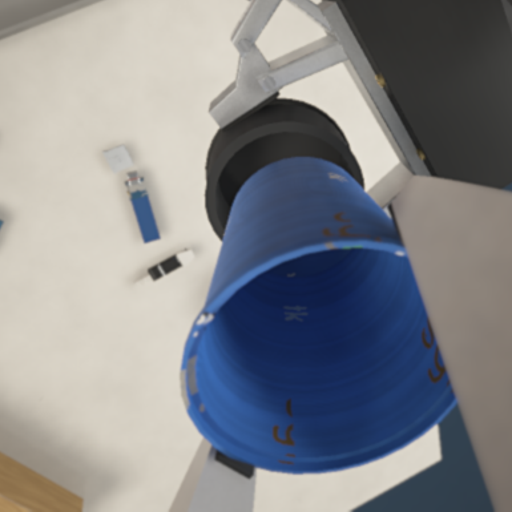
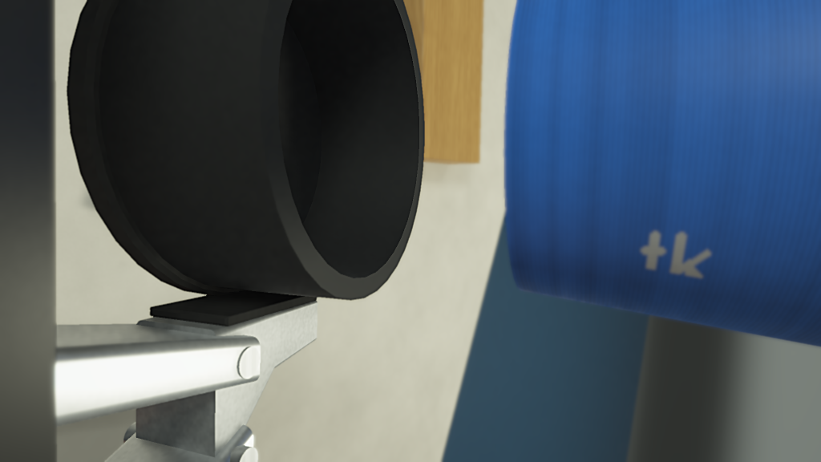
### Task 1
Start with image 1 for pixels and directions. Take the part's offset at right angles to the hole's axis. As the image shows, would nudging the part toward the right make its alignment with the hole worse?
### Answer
Yes

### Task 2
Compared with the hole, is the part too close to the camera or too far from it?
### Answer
Too close

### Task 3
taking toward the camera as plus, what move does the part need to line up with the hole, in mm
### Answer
-5.5 mm

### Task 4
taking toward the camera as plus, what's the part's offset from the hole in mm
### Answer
+5.5 mm
